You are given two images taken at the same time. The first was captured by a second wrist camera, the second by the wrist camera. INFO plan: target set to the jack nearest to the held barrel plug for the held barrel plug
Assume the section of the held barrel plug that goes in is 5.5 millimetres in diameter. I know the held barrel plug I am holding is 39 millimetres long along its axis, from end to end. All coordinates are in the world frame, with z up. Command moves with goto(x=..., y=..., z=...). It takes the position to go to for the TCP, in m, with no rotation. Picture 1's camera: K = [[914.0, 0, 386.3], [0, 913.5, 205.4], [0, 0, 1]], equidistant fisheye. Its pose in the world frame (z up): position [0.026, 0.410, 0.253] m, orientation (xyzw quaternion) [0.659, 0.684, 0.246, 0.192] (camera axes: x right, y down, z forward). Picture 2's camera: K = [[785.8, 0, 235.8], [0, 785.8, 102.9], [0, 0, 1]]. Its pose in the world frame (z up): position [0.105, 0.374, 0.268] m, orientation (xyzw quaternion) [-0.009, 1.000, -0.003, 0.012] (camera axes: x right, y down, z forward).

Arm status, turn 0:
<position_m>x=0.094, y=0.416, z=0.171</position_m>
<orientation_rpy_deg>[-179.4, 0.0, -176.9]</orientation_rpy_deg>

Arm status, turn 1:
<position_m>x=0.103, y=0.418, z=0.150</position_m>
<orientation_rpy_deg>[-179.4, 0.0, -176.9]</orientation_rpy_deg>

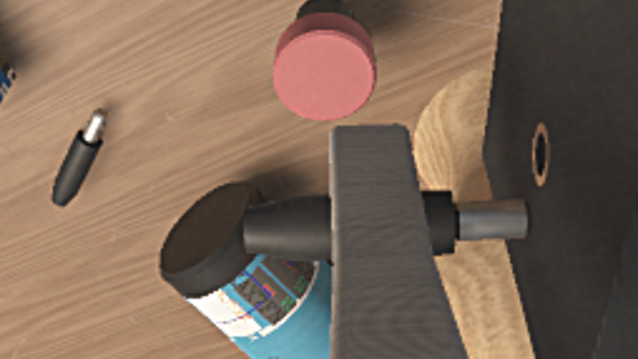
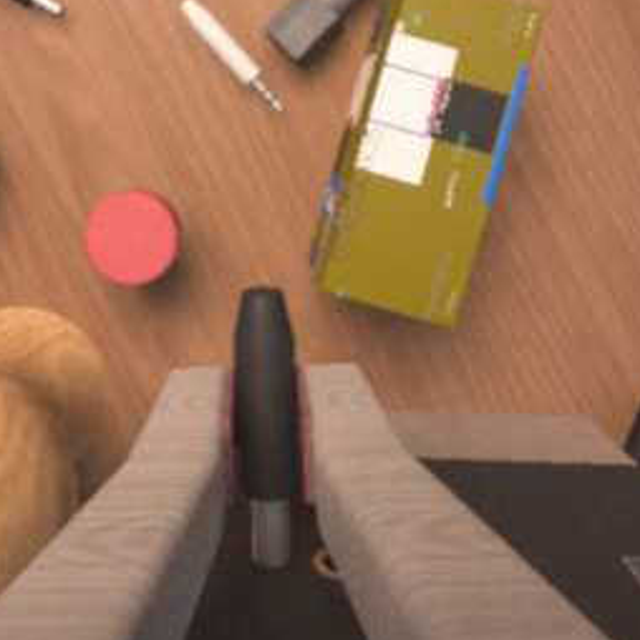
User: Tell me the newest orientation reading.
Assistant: [-179.4, 0.0, -176.9]

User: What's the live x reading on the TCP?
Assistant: 0.103

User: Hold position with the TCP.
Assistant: goto(x=0.103, y=0.418, z=0.150)

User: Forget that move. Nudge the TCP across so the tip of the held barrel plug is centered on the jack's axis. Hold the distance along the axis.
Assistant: goto(x=0.093, y=0.418, z=0.149)
